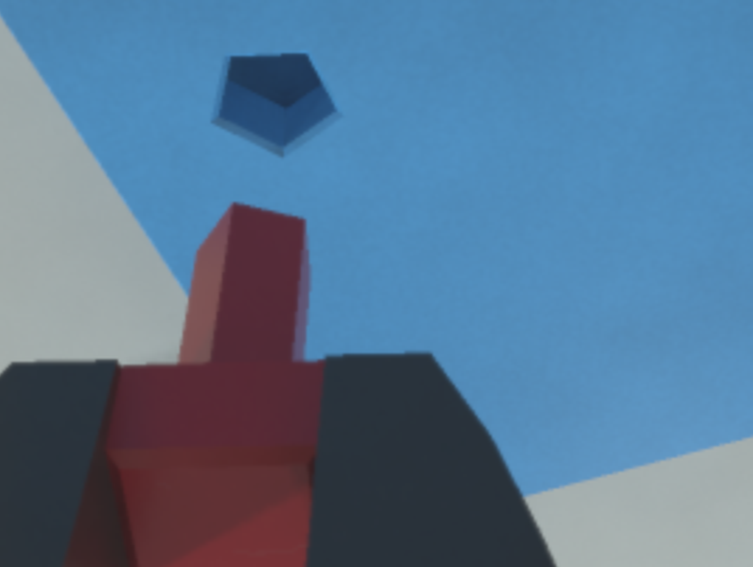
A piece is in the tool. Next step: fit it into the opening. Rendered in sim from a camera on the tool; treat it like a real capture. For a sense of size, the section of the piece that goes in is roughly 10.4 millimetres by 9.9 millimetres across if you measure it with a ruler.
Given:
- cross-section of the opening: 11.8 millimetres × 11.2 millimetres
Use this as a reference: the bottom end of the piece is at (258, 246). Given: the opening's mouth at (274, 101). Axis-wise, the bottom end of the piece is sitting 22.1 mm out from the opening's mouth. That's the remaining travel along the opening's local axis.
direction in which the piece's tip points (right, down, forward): [-0.01, -0.64, 0.77]
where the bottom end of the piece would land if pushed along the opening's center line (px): (274, 99)
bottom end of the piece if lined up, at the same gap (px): (259, 248)
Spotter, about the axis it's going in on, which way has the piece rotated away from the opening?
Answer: Clockwise
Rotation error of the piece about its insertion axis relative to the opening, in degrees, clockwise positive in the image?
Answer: +20
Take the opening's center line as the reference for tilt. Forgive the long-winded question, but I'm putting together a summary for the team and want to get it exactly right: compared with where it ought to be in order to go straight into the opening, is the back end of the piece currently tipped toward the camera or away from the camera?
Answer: Toward
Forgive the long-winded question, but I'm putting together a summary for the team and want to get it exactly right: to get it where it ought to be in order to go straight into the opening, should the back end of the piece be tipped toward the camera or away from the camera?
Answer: Away
